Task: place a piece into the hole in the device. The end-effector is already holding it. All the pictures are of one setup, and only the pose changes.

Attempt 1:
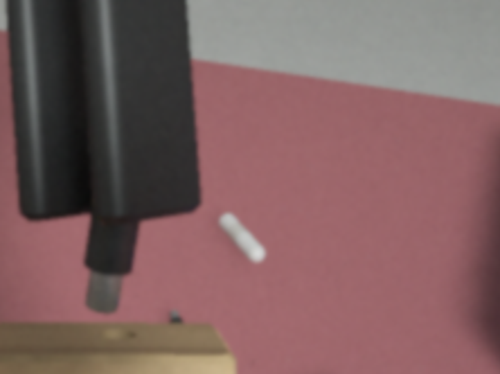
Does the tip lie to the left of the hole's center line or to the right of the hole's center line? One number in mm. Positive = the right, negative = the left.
-2.2

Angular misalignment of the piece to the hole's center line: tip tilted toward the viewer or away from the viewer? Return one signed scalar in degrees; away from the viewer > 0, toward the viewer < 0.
10

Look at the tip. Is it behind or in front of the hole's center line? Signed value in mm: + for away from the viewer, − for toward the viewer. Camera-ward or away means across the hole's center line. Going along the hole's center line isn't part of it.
-1.8

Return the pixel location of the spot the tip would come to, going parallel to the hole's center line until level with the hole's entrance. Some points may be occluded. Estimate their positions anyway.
(101, 337)

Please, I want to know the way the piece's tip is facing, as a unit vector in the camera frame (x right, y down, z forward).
[-0.14, 0.98, 0.16]

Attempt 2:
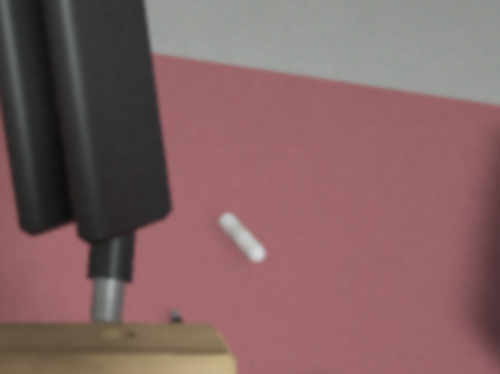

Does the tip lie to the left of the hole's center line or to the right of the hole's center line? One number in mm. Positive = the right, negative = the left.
-1.7

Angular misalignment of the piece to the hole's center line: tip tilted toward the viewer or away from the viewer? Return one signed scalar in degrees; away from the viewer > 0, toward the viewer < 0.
-16

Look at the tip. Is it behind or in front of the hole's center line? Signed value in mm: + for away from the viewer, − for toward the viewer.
1.7

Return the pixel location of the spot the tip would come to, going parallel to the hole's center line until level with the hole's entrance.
(105, 331)

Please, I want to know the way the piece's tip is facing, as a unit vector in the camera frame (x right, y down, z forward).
[-0.10, 0.95, -0.30]

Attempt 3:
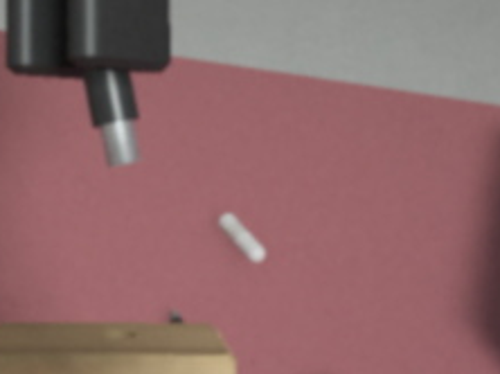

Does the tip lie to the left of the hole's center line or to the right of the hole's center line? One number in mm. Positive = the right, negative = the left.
1.0

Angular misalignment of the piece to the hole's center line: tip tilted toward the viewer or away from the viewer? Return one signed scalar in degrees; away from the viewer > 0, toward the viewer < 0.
-2

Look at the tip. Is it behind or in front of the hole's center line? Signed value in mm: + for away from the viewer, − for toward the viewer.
-1.0

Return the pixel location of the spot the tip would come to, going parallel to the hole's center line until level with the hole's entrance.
(125, 336)

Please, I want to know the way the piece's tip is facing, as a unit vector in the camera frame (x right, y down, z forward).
[0.19, 0.98, -0.07]

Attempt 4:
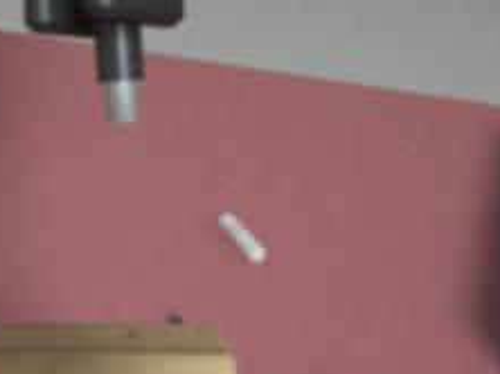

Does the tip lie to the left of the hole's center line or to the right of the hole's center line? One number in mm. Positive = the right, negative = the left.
1.1

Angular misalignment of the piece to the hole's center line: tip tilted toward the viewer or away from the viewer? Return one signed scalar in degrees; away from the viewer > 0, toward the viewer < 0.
4

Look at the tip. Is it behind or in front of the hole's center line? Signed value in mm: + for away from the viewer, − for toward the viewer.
1.0

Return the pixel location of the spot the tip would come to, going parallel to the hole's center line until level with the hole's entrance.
(125, 332)

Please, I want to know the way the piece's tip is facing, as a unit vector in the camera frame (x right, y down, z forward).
[0.08, 1.00, 0.04]
